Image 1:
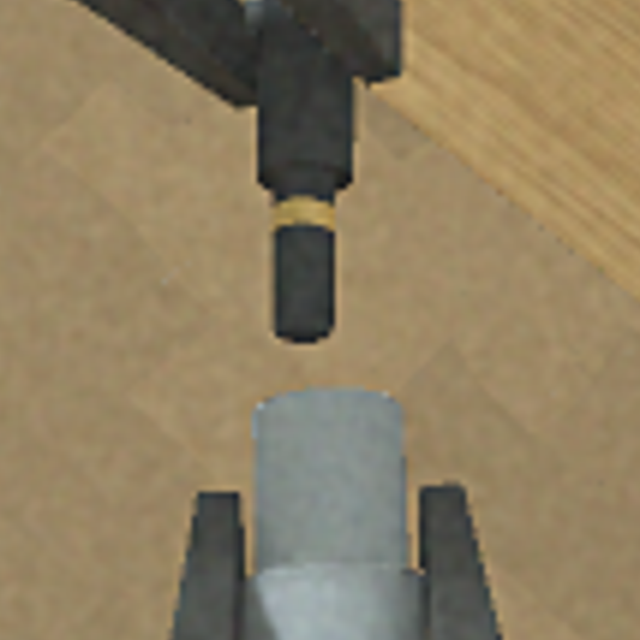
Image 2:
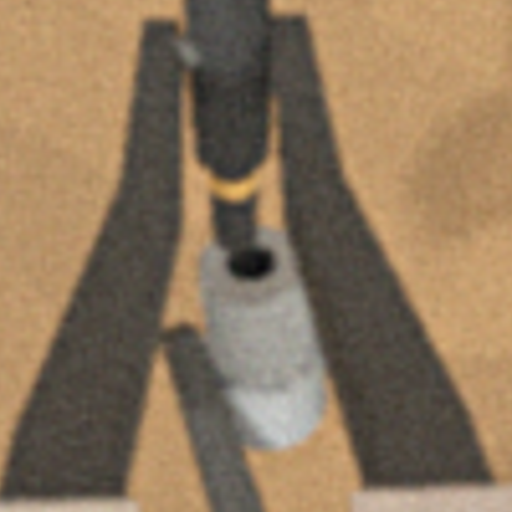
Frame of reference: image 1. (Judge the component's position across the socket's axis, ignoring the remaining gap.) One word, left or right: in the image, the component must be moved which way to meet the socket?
right
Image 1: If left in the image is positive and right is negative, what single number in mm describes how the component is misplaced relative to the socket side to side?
+2.5 mm
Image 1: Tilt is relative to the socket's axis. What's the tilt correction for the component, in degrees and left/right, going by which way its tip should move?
2.4° right
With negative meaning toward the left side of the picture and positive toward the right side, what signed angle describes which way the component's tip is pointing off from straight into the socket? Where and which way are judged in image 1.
-2.4°
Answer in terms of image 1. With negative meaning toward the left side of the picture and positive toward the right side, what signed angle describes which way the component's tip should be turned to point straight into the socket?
+2.4°
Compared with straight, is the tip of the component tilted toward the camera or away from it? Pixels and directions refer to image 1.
The tip is tilted 3.1° away from the camera.
